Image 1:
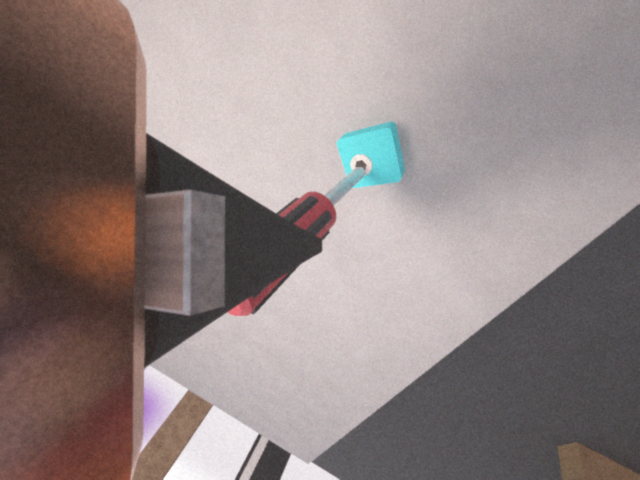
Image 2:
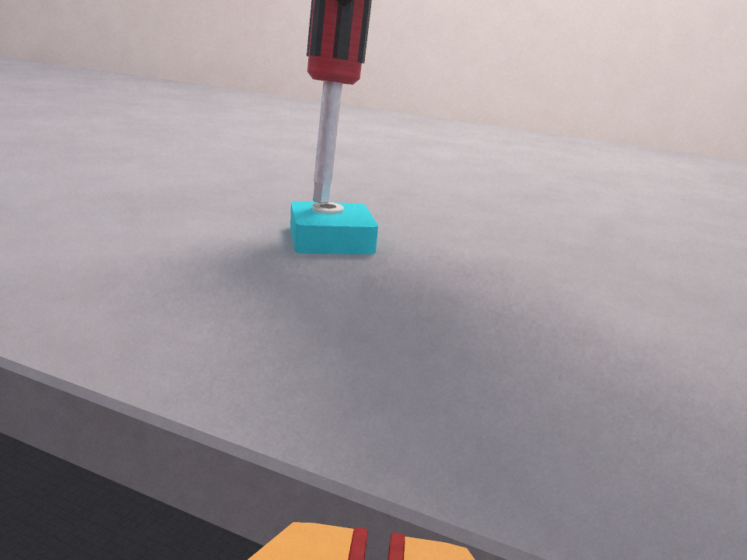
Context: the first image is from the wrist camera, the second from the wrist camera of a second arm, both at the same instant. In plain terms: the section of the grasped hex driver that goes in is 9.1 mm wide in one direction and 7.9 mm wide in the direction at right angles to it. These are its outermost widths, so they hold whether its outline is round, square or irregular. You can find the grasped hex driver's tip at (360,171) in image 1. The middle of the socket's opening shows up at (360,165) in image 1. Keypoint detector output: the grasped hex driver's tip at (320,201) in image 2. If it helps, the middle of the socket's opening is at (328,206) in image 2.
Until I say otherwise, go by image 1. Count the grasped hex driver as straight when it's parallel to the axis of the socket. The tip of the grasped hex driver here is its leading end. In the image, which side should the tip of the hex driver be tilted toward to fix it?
Left

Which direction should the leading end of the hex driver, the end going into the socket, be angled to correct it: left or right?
left

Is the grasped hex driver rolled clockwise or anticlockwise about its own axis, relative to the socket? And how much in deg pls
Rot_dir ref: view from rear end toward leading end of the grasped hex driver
5° clockwise

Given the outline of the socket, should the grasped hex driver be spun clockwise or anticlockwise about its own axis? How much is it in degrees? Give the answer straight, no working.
5° anticlockwise

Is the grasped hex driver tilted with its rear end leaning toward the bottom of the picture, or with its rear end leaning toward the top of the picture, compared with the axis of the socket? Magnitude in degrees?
1° up

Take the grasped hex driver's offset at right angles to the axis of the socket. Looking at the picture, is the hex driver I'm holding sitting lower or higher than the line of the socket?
lower

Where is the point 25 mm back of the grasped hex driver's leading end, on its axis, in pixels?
(345,185)

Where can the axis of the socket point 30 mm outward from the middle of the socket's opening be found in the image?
(346,184)

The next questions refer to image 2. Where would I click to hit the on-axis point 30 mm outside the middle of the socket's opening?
(331,146)

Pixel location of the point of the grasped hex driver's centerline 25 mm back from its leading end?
(325,152)

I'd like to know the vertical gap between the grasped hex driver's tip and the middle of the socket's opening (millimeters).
1.8

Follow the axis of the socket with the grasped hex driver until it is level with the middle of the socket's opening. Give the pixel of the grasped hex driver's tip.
(320,205)

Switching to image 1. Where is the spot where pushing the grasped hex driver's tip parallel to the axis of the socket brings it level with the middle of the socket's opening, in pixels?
(360,170)
